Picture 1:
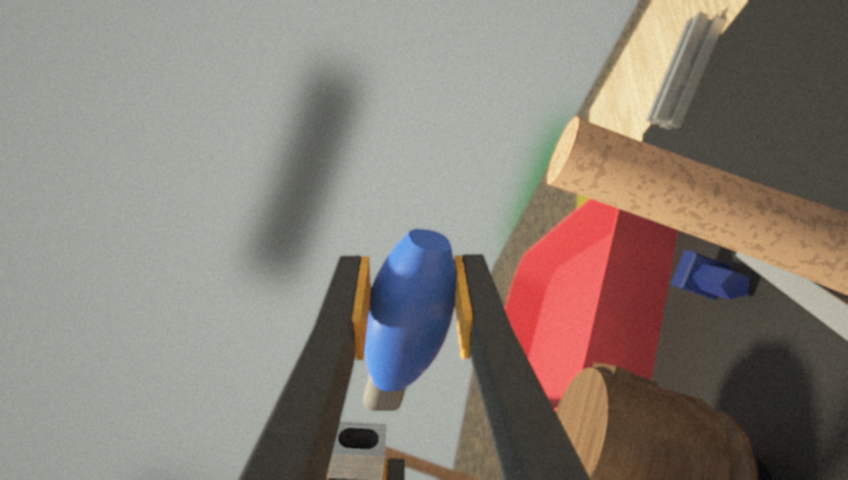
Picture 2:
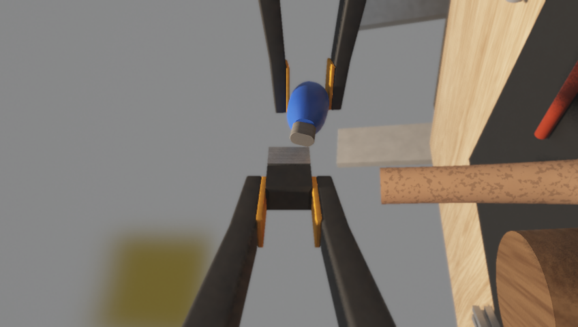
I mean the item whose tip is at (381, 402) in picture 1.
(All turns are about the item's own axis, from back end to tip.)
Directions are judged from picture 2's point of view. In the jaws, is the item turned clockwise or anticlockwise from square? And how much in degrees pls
11° clockwise
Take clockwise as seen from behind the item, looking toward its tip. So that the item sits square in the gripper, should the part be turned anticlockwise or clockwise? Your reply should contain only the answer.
clockwise
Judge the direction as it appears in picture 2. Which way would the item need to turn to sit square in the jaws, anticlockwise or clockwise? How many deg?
11° anticlockwise
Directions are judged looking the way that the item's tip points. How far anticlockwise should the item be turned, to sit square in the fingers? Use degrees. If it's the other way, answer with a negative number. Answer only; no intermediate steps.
-11
